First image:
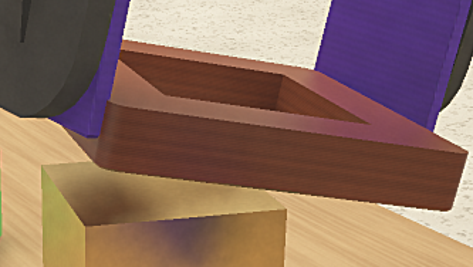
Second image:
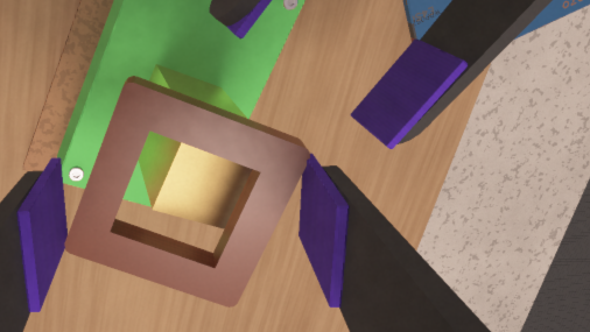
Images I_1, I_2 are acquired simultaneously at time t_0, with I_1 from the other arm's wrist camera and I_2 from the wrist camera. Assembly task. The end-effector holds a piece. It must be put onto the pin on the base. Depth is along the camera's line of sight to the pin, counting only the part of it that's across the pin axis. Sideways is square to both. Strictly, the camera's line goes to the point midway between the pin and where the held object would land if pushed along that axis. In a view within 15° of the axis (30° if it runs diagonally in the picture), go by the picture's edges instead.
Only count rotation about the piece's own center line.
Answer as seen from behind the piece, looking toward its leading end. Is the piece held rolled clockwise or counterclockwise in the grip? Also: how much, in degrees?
23° clockwise
